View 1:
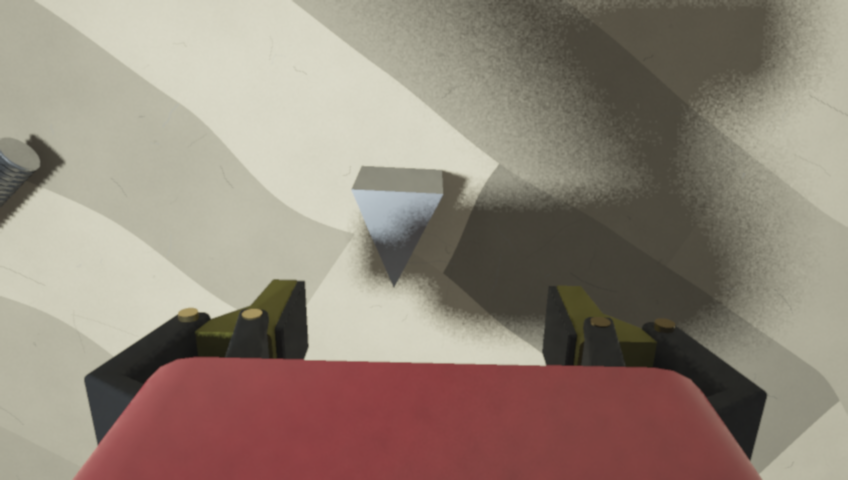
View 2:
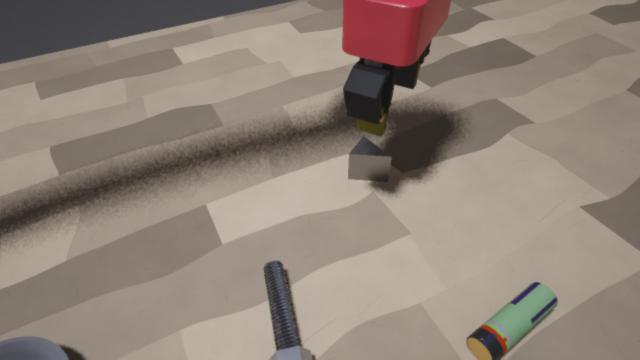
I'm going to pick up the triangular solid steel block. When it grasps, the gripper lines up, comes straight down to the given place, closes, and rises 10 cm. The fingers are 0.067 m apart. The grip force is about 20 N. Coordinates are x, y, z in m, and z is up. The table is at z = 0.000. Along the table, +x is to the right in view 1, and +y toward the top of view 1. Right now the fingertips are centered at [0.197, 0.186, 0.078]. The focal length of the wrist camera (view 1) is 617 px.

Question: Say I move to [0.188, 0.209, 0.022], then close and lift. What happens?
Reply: It's held firmly, and lifts cleanly.

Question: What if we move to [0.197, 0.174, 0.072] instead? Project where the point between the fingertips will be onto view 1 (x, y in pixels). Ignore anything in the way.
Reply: [426, 345]

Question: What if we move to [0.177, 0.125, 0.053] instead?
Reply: [372, 436]
